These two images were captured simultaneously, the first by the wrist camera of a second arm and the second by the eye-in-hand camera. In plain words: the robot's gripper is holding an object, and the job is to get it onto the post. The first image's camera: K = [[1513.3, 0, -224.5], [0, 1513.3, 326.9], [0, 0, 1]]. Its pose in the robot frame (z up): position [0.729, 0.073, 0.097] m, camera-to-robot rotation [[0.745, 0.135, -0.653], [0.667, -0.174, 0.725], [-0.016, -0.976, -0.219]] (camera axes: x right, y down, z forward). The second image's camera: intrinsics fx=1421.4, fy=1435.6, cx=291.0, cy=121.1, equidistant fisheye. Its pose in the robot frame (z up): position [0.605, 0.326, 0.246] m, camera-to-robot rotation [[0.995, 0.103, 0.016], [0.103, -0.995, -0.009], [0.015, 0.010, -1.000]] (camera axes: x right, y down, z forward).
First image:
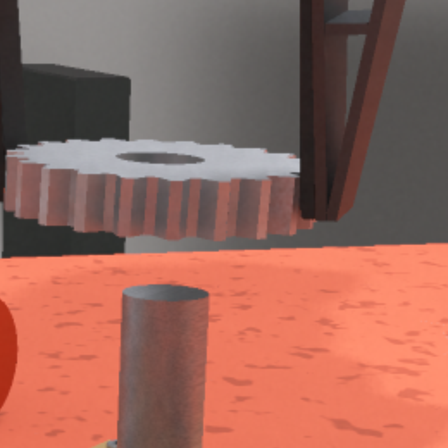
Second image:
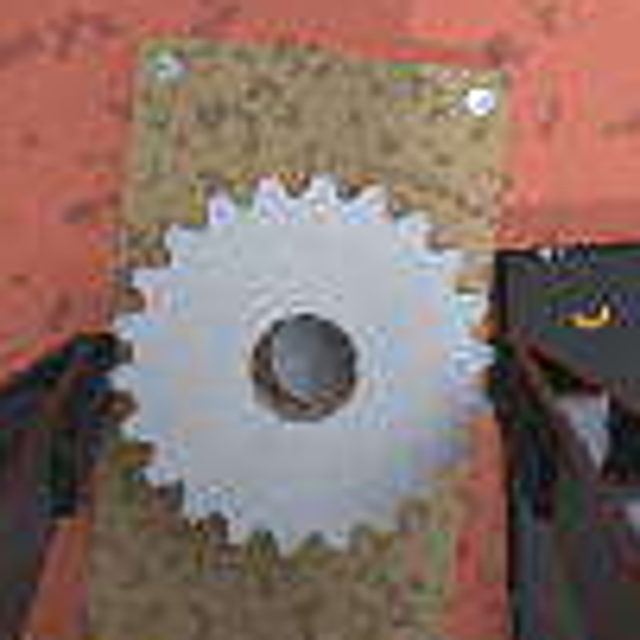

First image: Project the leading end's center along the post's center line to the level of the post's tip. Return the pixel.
(152, 288)
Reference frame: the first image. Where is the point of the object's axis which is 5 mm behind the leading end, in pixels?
(158, 181)
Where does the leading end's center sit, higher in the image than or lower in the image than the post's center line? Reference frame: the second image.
Higher
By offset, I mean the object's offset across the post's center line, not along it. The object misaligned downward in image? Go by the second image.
No
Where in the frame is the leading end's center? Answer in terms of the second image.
(300, 356)
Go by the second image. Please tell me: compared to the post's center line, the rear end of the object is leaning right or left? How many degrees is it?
2° right
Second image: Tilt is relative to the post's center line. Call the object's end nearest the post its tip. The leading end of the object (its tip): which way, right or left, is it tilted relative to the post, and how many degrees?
Left, 2°
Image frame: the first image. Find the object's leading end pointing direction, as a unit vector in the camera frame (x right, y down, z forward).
[-0.01, 0.97, 0.25]
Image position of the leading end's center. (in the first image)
(155, 211)
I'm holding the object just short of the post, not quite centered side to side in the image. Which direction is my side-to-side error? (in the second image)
Leftward.
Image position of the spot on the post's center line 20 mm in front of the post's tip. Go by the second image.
(325, 383)
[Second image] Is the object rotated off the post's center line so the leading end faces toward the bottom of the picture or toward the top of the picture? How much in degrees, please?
0°
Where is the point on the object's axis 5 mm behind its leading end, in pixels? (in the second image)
(302, 363)
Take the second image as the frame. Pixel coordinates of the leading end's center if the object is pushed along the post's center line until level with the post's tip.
(298, 341)
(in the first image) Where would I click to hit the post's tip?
(165, 292)
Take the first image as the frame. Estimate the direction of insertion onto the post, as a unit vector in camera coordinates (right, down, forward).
[0.02, 0.98, 0.22]
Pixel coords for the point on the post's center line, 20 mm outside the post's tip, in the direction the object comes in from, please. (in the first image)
(170, 168)
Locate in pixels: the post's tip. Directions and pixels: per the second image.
(319, 356)
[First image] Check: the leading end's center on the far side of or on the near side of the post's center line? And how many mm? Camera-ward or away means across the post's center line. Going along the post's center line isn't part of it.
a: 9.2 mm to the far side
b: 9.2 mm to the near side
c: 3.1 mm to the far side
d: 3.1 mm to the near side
c
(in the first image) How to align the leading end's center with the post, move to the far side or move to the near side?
Near side
